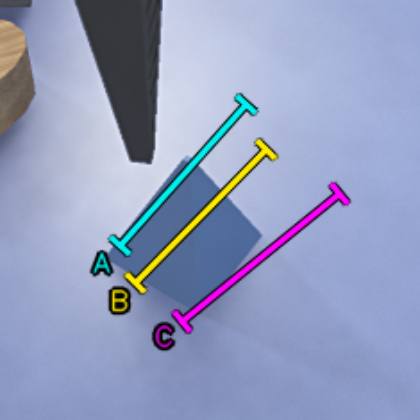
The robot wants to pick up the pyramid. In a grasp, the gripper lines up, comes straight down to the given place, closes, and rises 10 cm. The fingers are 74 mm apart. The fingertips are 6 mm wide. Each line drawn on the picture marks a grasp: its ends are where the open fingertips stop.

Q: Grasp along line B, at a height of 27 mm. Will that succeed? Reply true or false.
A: true
